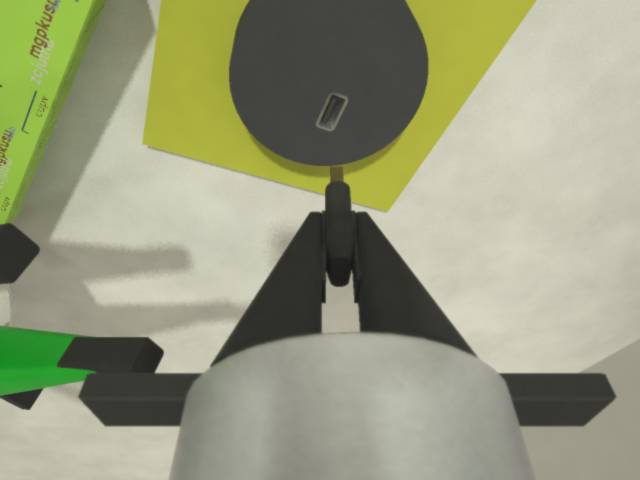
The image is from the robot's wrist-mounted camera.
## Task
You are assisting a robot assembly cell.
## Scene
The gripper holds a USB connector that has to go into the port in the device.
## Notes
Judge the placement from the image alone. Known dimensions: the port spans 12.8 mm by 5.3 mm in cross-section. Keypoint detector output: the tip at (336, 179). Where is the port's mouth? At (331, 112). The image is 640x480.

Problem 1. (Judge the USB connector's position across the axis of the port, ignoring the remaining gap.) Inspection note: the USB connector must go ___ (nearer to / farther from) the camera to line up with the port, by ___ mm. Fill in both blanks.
Nearer to, 15 mm

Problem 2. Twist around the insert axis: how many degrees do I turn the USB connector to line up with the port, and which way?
22°, clockwise

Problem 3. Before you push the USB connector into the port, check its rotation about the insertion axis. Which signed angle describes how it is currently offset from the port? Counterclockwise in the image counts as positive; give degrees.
+22°

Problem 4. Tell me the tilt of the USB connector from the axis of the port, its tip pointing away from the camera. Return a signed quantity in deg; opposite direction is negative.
1

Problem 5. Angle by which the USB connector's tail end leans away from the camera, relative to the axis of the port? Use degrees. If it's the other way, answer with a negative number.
-1

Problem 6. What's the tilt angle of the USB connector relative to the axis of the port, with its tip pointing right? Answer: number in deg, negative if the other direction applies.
3

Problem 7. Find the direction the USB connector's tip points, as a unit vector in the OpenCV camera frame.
[0.00, -0.72, 0.69]

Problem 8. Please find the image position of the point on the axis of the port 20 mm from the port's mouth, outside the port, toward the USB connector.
(336, 145)

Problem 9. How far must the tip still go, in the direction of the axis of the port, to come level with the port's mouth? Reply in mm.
19 mm

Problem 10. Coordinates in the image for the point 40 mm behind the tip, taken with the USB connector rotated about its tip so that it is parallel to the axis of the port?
(347, 268)

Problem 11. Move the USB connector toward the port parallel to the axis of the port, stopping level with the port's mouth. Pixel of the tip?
(331, 147)
